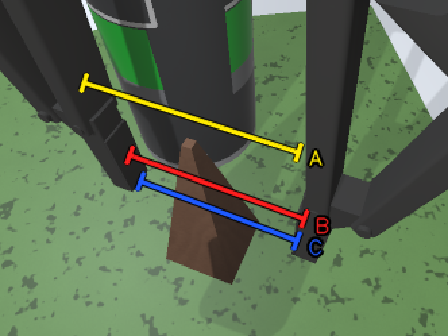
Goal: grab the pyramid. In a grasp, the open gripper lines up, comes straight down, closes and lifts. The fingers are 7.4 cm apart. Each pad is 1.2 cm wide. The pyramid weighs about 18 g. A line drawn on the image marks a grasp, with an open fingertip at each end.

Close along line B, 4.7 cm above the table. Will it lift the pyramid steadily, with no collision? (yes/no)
yes
